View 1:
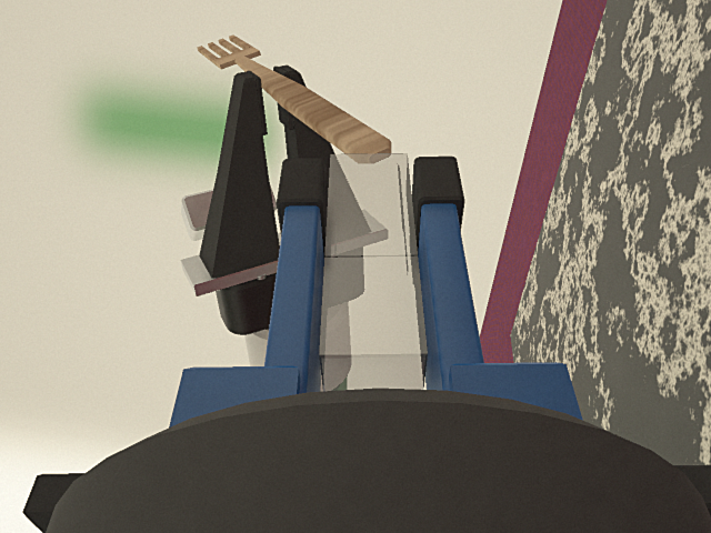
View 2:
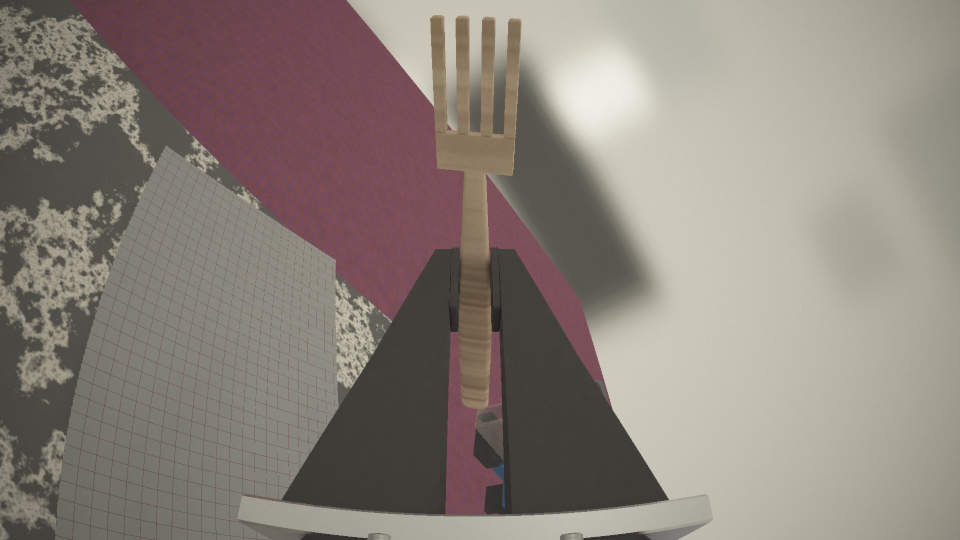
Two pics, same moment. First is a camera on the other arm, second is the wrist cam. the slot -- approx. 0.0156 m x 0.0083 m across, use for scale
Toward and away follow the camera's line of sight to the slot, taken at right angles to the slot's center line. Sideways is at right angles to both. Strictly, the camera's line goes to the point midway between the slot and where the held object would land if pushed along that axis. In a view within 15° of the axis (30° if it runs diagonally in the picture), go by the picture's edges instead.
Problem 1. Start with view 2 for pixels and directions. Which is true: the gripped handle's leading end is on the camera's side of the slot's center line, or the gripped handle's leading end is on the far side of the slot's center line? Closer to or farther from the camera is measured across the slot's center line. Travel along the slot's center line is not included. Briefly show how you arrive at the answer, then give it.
View 2: leading end at (474, 406), slot at (493, 413)
View 1: leading end at (380, 156), slot at (369, 171)
Let g be the gap along the axis, d the offset away from view 2's camera, and s the offset to the right in view 2
s ≈ -4.8 mm
In view 2 it looks 7.6 mm out along the axis: 0.71 g + 0.7 d + 0.01 s = 7.6
In view 1 it looks 3.2 mm across the axis (right is positive): 0.54 d - 0.84 s = 3.2
Solving: g = 12.3 mm, d = -1.5 mm
So: Camera's side

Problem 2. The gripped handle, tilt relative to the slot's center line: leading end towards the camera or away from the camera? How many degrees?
26 degrees away

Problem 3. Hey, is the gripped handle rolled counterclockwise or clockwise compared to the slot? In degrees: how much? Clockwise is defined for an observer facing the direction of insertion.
8 degrees clockwise

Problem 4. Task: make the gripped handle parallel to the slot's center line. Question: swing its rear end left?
Yes

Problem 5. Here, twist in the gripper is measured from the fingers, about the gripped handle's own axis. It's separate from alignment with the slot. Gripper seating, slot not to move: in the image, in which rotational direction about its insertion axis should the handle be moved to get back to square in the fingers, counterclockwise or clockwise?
Counterclockwise

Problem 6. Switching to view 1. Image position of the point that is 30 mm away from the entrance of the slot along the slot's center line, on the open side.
(367, 109)

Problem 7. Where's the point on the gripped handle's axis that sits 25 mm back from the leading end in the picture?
(340, 128)

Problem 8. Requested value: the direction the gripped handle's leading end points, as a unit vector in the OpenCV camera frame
[0.47, 0.47, -0.75]

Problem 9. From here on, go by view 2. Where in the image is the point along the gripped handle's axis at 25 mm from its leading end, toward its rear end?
(474, 378)

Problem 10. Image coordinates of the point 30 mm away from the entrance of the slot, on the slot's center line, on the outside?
(463, 373)

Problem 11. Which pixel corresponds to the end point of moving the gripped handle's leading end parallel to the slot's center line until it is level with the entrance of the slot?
(486, 421)

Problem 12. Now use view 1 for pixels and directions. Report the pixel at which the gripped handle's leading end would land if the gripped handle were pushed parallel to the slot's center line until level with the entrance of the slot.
(381, 183)

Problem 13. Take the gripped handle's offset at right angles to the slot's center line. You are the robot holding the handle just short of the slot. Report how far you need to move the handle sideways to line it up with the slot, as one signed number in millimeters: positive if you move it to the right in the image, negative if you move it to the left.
-3.1 mm

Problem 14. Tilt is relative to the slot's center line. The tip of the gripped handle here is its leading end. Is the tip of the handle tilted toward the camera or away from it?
toward

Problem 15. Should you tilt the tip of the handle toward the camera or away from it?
away
